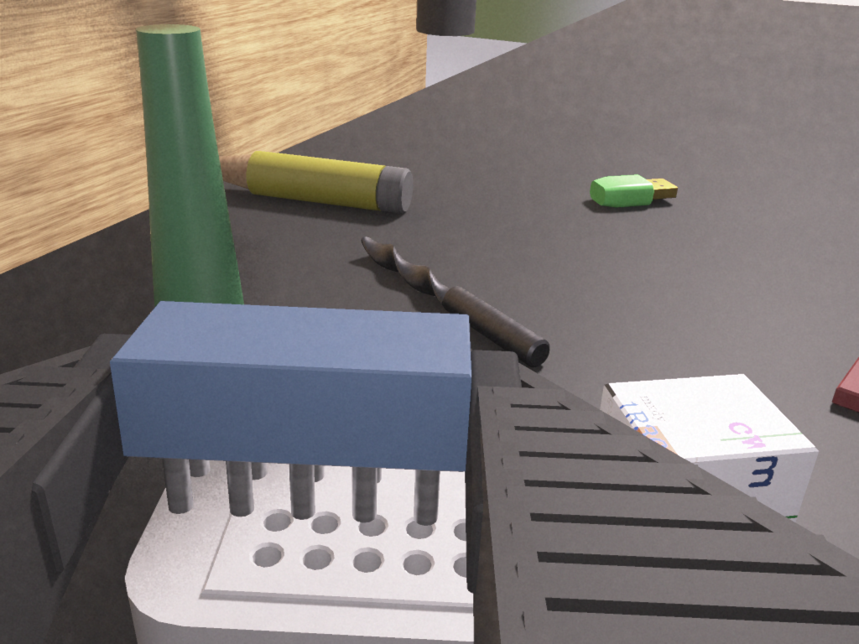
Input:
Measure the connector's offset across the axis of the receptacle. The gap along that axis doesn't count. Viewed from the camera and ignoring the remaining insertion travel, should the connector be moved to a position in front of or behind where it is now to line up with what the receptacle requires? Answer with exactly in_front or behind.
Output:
behind

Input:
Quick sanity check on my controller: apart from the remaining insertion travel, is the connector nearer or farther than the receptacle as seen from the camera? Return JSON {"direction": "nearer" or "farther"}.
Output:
{"direction": "nearer"}

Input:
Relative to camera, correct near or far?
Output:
Far

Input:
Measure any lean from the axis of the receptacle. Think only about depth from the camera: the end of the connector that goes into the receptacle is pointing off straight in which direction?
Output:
Toward the camera

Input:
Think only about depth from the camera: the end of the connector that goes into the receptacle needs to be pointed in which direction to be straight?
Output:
Away from the camera

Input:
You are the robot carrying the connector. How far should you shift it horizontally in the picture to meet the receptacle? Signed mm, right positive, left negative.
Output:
+8.9 mm

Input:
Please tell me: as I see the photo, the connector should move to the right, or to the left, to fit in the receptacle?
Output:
To the right

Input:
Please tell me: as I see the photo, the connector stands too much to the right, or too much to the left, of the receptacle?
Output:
Too much to the left
